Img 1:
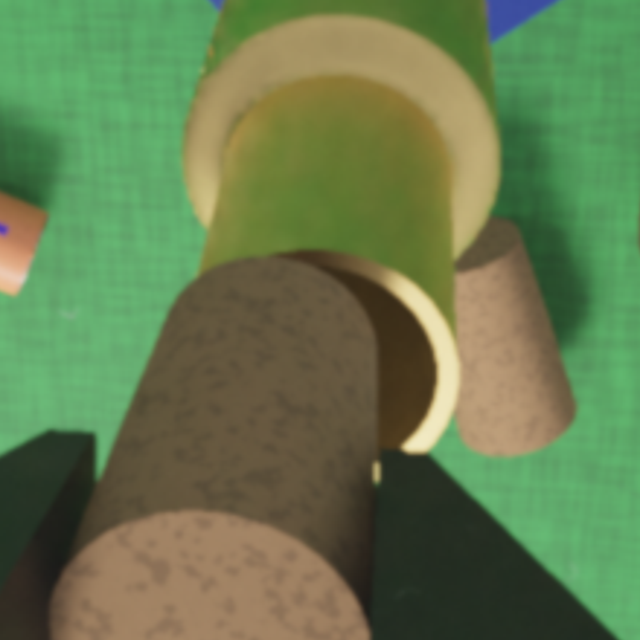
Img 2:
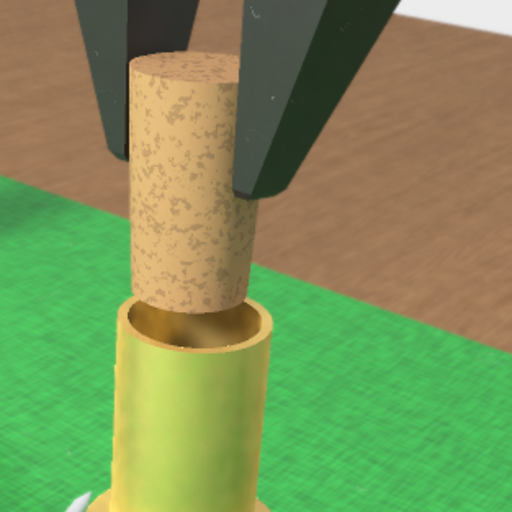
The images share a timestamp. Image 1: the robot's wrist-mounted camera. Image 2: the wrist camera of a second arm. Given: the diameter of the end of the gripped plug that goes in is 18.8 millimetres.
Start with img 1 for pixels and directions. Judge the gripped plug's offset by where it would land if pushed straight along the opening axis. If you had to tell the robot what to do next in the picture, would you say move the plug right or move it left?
I'd say move it right.
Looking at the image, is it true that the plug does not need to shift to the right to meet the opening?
No
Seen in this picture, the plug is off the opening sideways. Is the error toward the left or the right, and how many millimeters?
Toward the left, 4.1 mm
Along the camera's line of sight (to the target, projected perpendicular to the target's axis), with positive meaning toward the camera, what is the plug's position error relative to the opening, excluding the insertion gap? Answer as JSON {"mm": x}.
{"mm": 2.7}
